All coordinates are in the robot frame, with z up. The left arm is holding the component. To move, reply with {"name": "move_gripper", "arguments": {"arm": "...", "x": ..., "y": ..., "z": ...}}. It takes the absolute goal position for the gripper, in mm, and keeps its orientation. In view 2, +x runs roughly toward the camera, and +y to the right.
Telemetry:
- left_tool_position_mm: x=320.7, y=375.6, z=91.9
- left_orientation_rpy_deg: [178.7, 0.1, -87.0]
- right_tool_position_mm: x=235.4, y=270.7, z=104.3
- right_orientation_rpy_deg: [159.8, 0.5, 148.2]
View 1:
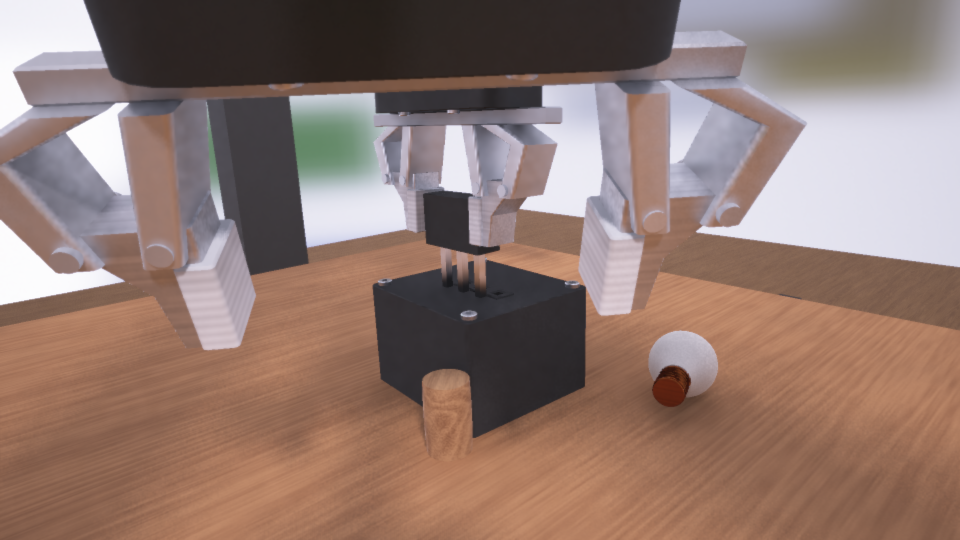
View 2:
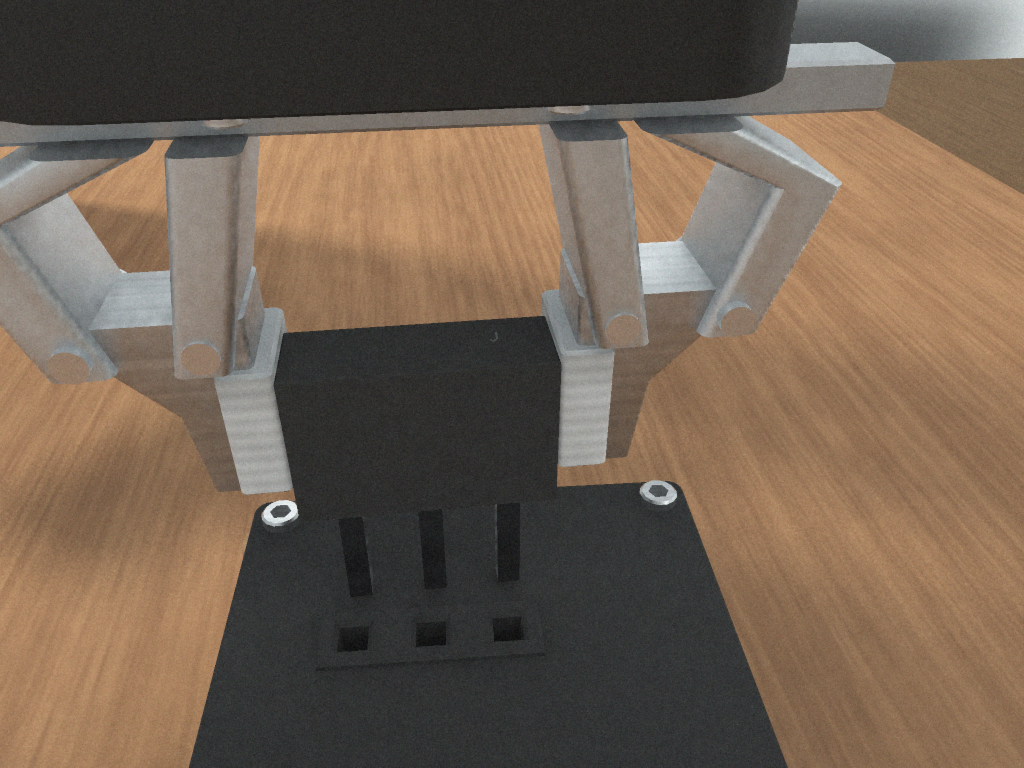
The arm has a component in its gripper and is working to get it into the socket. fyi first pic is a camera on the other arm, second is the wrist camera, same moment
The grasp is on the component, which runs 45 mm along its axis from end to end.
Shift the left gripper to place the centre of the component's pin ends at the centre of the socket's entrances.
{"name": "move_gripper", "arguments": {"arm": "left", "x": 330.9, "y": 374.8, "z": 91.8}}
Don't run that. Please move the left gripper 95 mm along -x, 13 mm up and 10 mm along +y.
{"name": "move_gripper", "arguments": {"arm": "left", "x": 225.7, "y": 385.6, "z": 104.9}}
